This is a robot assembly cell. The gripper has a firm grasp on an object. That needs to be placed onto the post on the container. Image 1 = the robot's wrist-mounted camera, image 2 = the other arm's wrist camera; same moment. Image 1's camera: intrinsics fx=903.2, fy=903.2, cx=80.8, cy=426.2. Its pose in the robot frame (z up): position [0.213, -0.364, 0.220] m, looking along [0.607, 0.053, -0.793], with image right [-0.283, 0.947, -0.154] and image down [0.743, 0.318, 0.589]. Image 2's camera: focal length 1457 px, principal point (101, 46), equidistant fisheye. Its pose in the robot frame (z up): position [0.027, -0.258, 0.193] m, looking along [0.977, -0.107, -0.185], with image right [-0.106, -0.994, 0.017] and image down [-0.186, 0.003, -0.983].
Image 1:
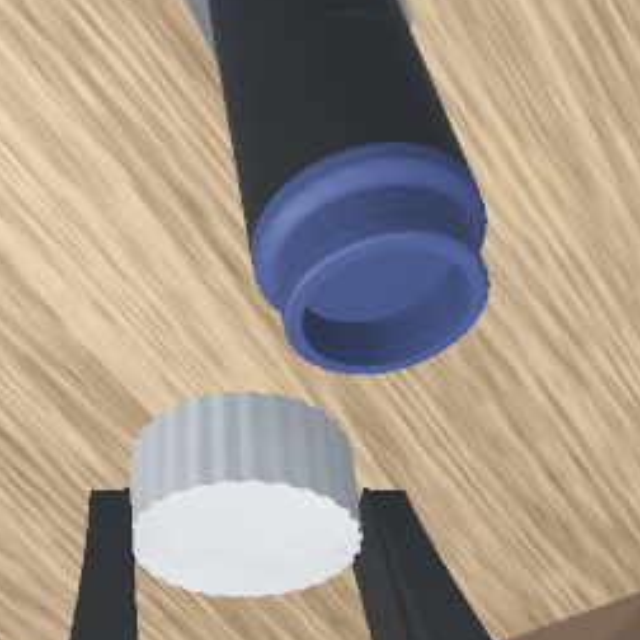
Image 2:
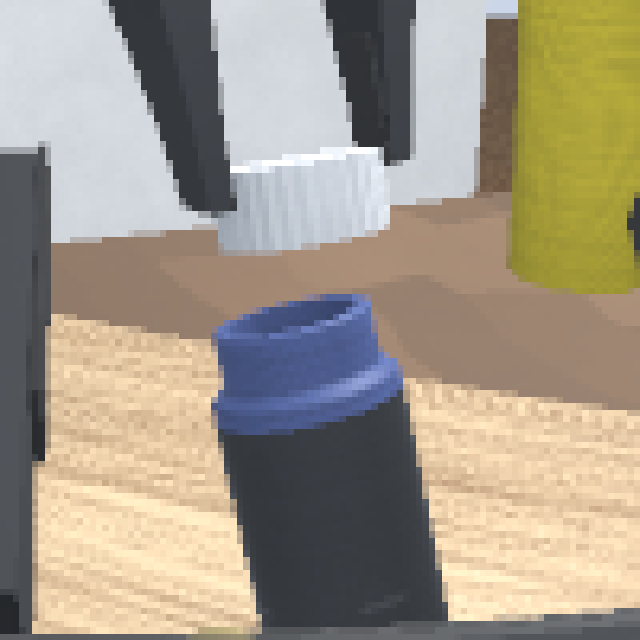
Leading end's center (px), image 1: (239, 459)
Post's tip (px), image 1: (384, 312)
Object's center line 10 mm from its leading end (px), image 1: (241, 511)
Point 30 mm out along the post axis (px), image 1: (433, 480)
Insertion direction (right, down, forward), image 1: [0.00, -0.79, 0.61]
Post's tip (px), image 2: (290, 316)
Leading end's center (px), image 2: (306, 237)
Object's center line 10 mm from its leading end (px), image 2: (298, 189)
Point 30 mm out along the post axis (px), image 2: (254, 157)
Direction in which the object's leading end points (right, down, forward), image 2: [0.16, 0.99, -0.05]
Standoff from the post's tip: 9.0 mm
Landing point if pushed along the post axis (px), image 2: (315, 280)
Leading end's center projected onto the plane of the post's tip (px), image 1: (234, 415)
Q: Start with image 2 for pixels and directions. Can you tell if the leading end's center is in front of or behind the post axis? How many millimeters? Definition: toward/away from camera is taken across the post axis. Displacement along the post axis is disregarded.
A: 30.4 mm behind
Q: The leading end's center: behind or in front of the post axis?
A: Behind
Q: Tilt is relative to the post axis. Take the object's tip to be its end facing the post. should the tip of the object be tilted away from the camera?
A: yes
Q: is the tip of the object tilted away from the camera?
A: no
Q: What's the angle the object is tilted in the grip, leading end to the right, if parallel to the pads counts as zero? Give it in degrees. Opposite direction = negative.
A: -4
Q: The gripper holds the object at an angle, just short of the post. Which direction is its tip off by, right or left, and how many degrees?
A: Left, 4 degrees
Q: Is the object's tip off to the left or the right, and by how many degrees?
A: The left, 4°
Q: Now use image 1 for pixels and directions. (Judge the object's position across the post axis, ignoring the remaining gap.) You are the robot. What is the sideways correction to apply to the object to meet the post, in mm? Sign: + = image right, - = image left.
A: +25.7 mm
